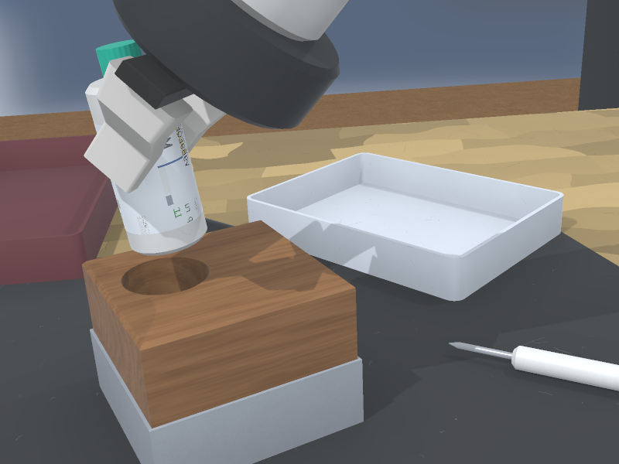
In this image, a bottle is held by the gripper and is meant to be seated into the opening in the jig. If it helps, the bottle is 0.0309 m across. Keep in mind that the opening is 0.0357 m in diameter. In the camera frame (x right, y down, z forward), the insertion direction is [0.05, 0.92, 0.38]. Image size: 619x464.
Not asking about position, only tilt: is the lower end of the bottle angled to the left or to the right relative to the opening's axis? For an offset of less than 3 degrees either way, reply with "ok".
right
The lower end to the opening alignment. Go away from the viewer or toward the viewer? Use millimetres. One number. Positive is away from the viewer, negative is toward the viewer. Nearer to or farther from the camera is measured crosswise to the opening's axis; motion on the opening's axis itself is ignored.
3.0
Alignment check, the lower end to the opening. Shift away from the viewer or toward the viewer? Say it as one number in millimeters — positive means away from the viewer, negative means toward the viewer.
3.0
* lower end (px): (170, 240)
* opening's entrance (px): (165, 275)
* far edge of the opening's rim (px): (163, 258)
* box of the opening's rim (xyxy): [121, 257, 209, 295]
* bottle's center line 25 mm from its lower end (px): (154, 182)
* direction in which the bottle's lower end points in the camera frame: [0.18, 0.91, 0.39]
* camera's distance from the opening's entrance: 32.5 cm
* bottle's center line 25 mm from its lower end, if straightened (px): (162, 181)
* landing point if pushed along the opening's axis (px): (174, 277)
